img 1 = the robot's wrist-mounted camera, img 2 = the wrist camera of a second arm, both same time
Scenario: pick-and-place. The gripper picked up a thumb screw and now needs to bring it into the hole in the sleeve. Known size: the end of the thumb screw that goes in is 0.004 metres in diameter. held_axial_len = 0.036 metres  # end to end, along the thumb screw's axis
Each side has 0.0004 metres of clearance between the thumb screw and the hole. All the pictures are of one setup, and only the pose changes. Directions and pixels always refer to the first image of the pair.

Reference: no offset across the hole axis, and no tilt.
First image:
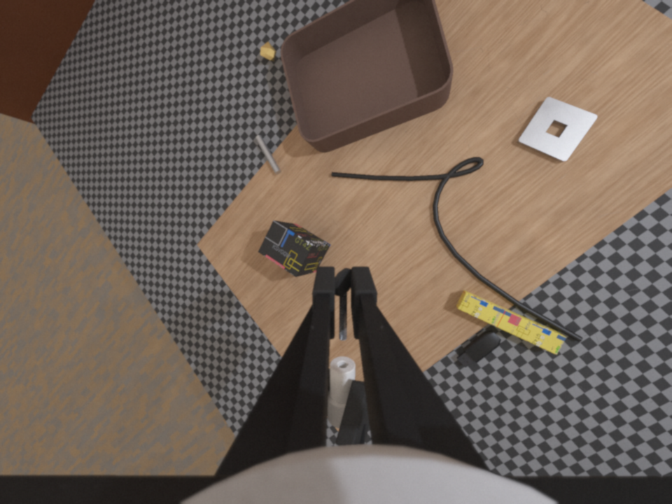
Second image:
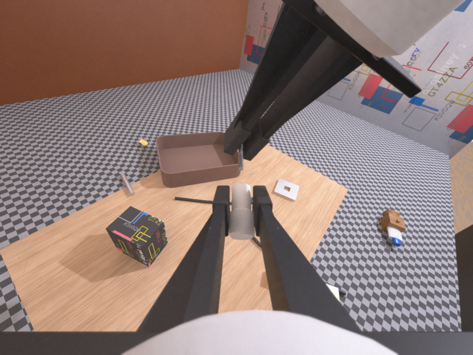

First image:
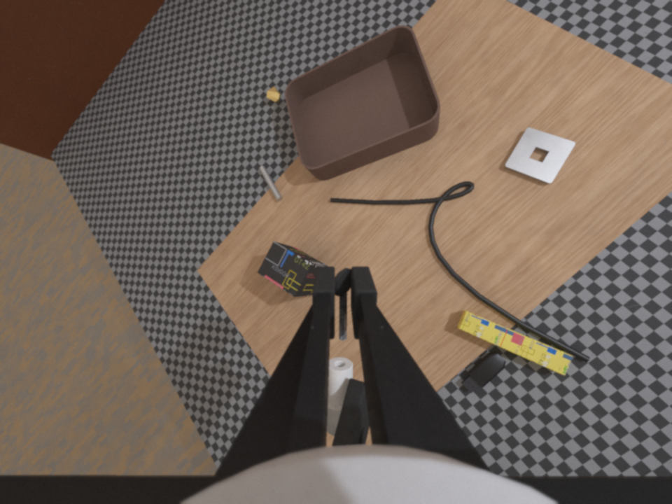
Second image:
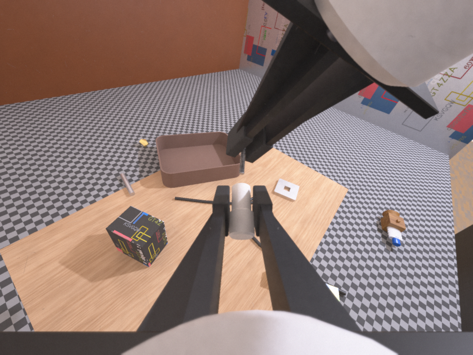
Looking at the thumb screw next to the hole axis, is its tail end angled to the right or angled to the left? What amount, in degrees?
0°
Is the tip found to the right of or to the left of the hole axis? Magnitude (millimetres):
1.5 mm right
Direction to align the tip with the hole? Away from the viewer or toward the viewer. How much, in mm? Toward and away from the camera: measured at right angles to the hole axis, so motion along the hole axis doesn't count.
1.4 mm toward
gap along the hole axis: 12.6 mm

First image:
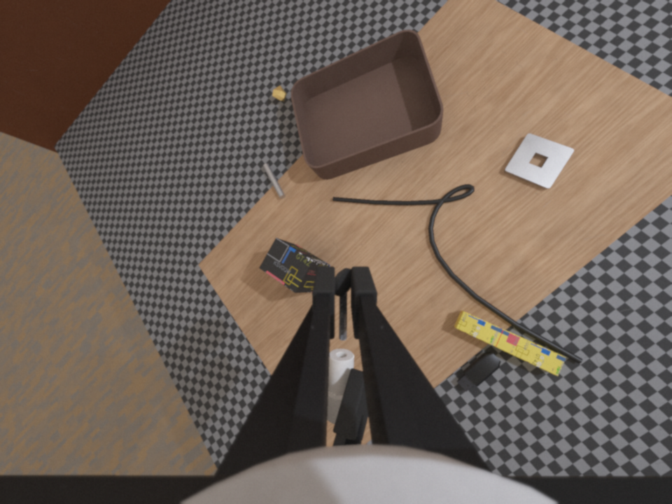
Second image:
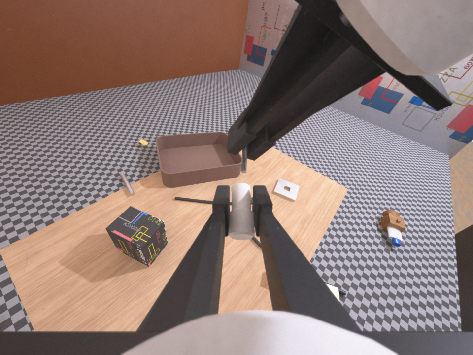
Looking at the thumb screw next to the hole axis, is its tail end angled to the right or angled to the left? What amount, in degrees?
1° left
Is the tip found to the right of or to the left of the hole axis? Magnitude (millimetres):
0.4 mm right
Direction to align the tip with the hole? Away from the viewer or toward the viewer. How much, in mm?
3.8 mm away
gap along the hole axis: 10.6 mm

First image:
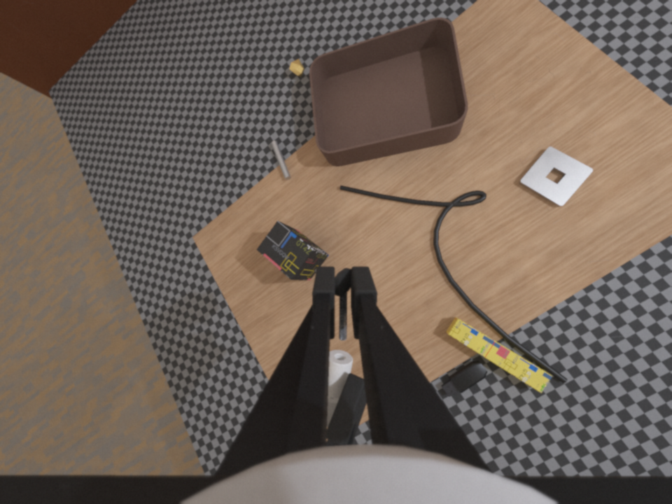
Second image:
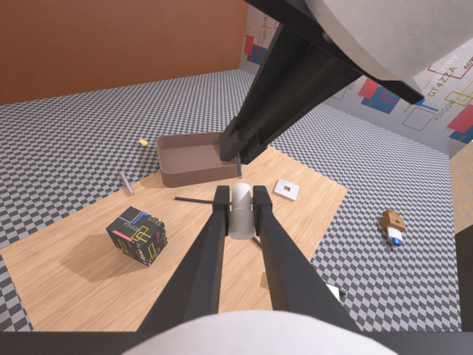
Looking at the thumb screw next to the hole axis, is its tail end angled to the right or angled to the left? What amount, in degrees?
8° left
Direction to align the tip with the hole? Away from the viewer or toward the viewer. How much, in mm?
2.0 mm toward
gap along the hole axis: 8.8 mm

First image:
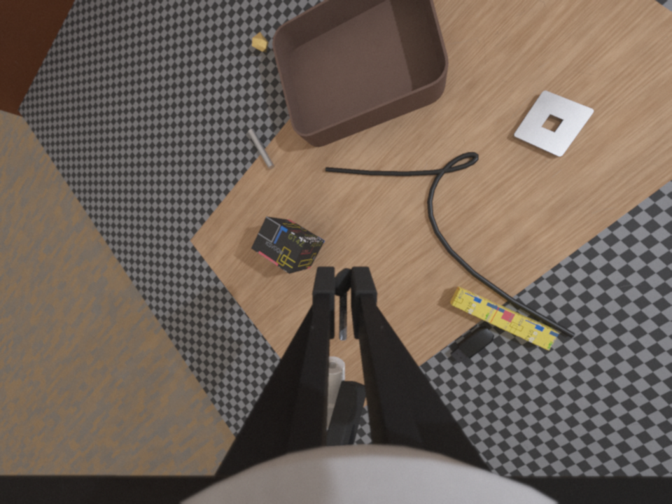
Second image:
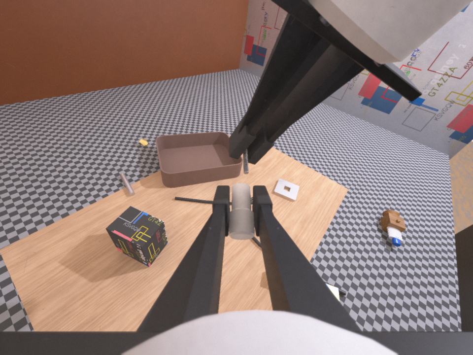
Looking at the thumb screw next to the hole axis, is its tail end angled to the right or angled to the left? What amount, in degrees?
0°
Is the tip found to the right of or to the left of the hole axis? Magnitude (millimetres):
5.3 mm right
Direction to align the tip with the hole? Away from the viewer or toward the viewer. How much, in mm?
1.5 mm toward
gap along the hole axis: 14.4 mm
